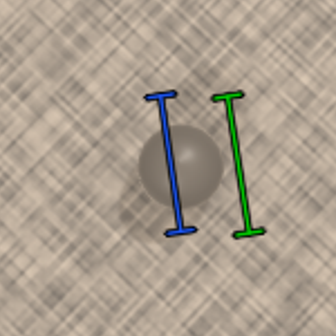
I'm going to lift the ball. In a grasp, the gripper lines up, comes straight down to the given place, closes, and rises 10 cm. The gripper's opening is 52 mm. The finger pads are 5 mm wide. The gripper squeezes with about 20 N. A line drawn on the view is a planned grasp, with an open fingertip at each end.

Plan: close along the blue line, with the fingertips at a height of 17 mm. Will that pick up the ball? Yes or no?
Yes
